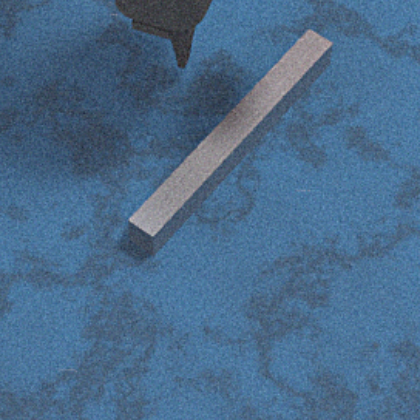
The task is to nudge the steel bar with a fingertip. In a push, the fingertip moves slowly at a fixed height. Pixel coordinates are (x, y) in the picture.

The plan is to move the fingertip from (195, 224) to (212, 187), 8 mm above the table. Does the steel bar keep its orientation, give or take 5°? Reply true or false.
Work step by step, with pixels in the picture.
In the picture, it goes mostly up.
The center of mass is at (234, 138).
The push's line passes through the center of mass.
Pushing up, through the center of mass, slides it with almost no turn.
Answer: true
